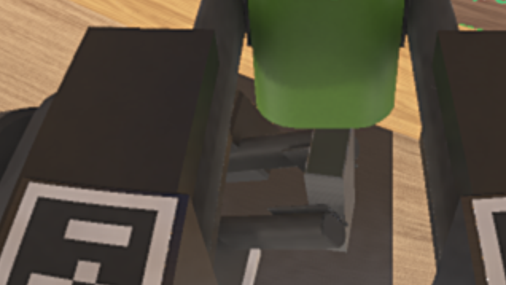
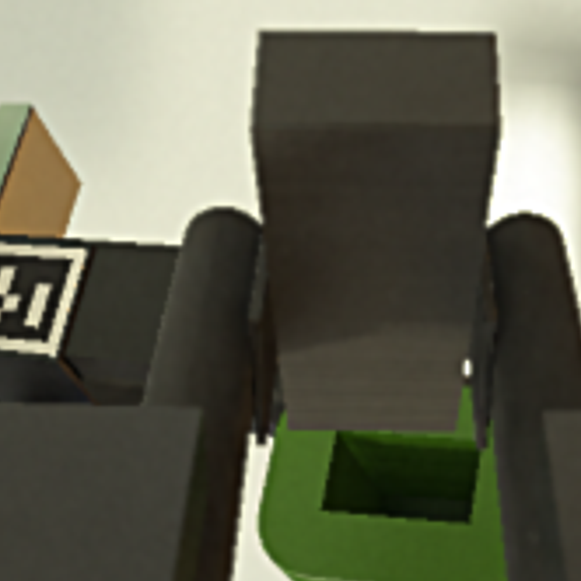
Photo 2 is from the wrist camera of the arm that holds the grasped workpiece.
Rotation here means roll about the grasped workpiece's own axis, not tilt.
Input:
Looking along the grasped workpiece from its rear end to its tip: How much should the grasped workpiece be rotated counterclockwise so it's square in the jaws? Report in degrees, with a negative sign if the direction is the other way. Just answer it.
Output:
0
